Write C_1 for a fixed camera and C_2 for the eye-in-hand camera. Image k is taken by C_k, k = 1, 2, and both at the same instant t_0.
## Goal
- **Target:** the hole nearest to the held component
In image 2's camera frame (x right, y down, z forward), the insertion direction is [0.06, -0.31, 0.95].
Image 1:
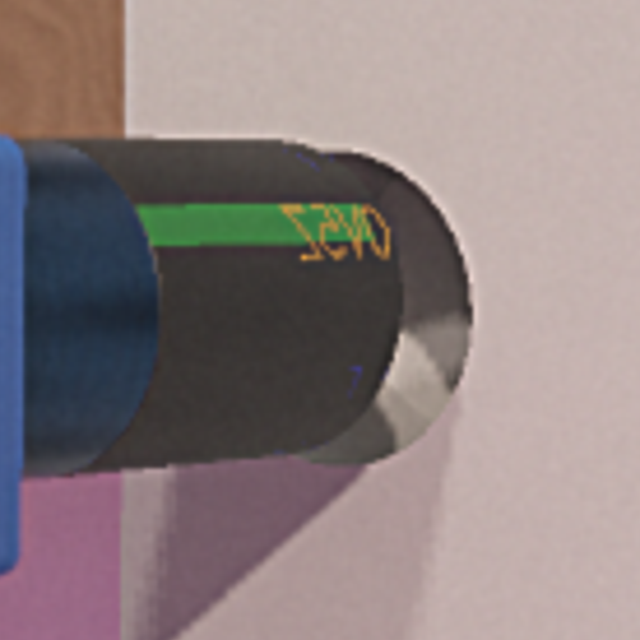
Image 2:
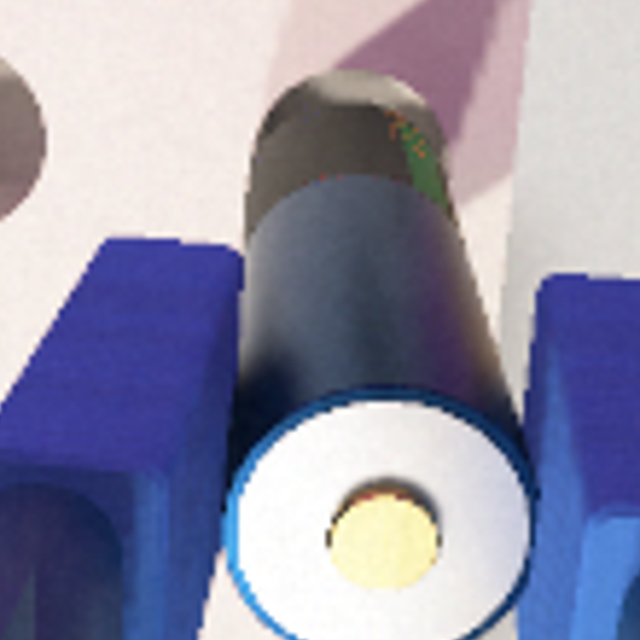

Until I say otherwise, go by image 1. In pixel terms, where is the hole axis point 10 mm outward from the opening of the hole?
(255, 321)
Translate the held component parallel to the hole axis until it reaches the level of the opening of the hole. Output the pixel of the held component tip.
(335, 290)
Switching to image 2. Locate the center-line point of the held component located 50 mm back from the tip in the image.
(368, 401)
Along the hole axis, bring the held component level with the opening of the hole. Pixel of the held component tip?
(349, 179)
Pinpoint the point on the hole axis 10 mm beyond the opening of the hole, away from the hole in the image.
(346, 191)
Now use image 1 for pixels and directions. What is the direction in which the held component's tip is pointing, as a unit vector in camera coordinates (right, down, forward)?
[0.62, -0.12, 0.78]
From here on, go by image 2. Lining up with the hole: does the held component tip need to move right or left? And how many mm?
right, 0.1 mm
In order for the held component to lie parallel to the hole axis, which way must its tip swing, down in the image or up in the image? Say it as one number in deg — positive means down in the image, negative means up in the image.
3
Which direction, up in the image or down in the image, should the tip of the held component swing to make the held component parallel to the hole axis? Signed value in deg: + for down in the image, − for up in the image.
3
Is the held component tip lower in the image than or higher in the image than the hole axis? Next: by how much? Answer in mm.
lower, 1.3 mm
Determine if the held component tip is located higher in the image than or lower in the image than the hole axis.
lower
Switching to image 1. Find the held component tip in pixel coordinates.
(277, 298)
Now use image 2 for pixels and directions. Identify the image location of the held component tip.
(346, 197)
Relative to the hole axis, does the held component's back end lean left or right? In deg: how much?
right, 4 deg
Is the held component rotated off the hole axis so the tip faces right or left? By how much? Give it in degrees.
left, 4 deg
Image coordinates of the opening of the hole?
(350, 167)
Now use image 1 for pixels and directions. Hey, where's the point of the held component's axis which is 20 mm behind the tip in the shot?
(86, 306)
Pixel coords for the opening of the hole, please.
(334, 309)
